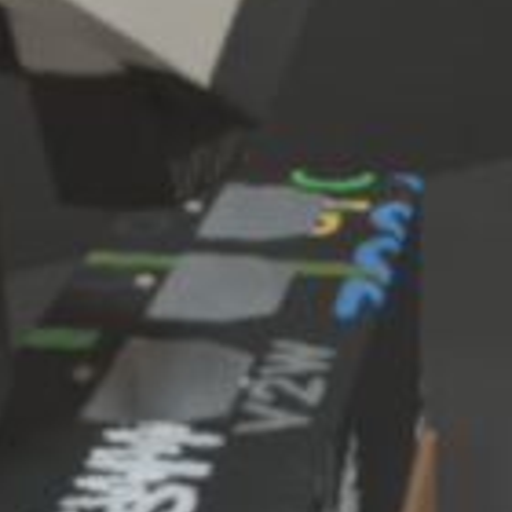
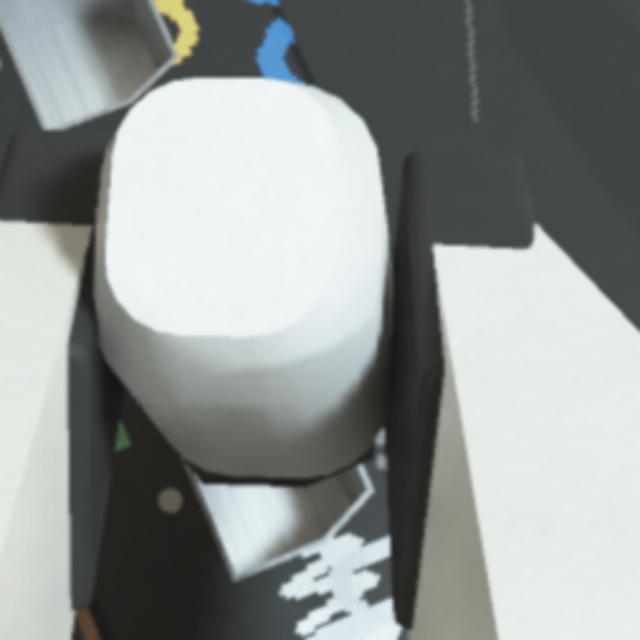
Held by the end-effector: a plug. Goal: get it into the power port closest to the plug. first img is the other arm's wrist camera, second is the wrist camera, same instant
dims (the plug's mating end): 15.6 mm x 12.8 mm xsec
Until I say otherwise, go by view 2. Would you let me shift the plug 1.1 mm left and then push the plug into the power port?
Not yet. Swing the plug's back end 7 degrees right and 2 degrees toward the top of the picture, pivoting on its tip. Turn it 26 degrees counterclockwise, as seen from its back end. Then make that move, and guide it straight in.
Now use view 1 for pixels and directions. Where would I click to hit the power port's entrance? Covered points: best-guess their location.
(172, 381)
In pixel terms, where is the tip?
(164, 180)
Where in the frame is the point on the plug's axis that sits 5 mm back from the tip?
(153, 129)
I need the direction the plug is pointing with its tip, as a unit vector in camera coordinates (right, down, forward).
[0.15, 0.87, 0.46]
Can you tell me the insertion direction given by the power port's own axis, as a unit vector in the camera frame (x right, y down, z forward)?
[0.02, 0.87, 0.50]
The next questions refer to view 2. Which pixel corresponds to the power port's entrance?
(271, 459)
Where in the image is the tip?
(292, 385)
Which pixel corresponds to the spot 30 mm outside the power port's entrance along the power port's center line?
(281, 359)
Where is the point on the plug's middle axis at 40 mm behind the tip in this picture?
(223, 210)
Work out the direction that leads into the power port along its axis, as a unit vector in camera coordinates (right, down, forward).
[-0.01, 0.28, 0.96]
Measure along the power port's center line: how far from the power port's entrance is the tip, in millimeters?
21.8 mm
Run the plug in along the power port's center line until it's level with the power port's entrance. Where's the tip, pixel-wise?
(283, 454)
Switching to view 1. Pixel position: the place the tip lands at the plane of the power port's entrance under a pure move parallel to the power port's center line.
(183, 381)
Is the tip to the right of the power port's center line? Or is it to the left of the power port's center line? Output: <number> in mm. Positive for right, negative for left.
1.1
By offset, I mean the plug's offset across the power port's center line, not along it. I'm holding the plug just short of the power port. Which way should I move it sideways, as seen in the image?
Left.
